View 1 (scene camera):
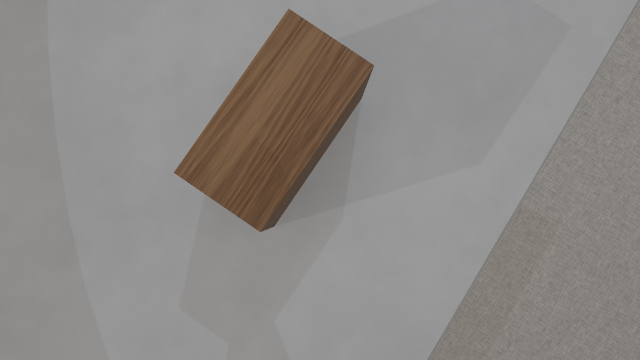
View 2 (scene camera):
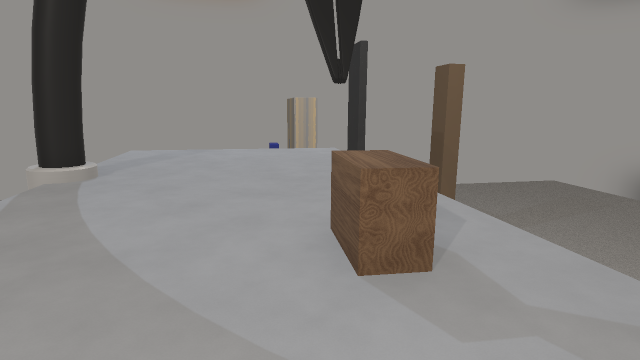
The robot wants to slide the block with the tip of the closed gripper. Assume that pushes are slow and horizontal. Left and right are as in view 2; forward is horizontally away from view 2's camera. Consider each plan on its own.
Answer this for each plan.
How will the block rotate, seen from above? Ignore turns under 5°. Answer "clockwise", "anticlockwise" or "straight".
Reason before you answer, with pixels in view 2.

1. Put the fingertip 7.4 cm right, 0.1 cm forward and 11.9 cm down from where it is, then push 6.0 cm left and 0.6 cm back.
Center of mass: (375, 203)
Path: (420, 219) to (354, 220)
Looking along the push, its line passes 3.5 cm right of the center of mass.
Pushing on the right turns it counterclockwise.
Answer: anticlockwise

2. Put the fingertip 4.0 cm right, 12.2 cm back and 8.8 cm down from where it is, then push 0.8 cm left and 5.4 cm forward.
Center of mass: (375, 203)
Path: (421, 230) to (388, 205)
The line of the push goes through the center of mass.
That leaves almost no lever to turn it.
Answer: straight

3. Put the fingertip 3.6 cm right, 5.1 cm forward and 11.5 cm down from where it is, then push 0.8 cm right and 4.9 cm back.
Center of mass: (375, 203)
Path: (371, 201) to (387, 215)
Looking along the push, its line passes 2.3 cm left of the center of mass.
Pushing on the left turns it clockwise.
Answer: clockwise

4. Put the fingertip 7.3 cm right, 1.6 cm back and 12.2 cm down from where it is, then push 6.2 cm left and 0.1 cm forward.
Center of mass: (375, 203)
Path: (425, 228) to (351, 227)
Looking along the push, its line passes 2.3 cm right of the center of mass.
Pushing on the right turns it counterclockwise.
Answer: anticlockwise

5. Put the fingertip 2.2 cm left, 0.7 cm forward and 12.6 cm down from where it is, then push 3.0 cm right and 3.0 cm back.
Center of mass: (375, 203)
Path: (313, 224) to (349, 235)
Looking along the push, its line passes 0.2 cm right of the center of mass.
The fingertip meets that side 54° from head-on, so it slides along it, and the force ends up left of the center of mass.
That turns it clockwise.
Answer: clockwise
